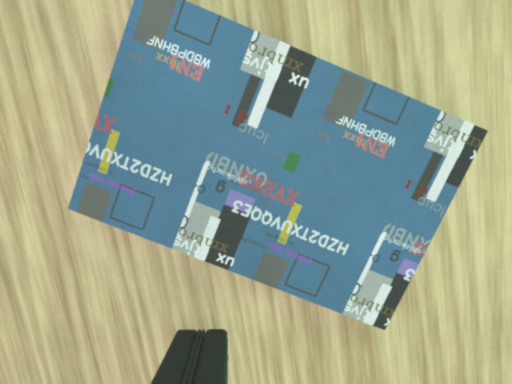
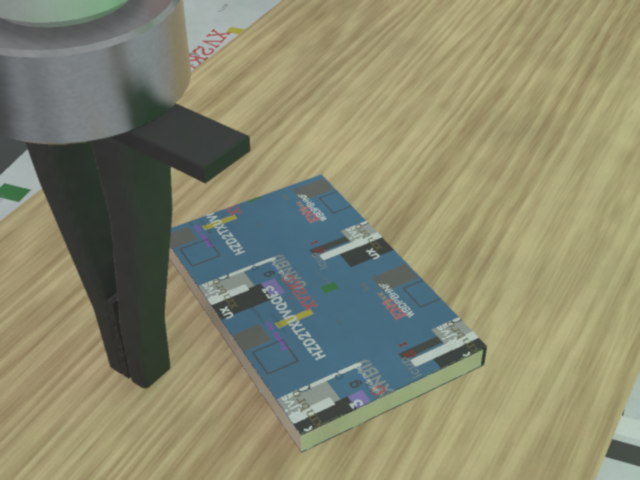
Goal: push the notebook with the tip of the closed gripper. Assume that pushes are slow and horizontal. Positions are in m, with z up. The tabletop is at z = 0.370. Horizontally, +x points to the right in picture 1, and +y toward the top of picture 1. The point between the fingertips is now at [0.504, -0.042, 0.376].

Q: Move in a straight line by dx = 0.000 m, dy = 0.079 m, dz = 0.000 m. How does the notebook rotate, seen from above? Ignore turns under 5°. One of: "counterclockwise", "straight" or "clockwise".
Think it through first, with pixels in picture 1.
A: The push goes from [202, 345] to [197, 147].
In picture 1, it goes mostly up.
The center of mass is at [272, 168].
The push's line passes left of the center of mass.
Pushing up, left of the center of mass, turns it clockwise.
Answer: clockwise

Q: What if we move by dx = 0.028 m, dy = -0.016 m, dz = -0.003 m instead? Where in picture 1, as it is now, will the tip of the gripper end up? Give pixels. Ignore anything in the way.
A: [270, 376]

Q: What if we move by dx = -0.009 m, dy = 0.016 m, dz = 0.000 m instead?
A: [178, 308]
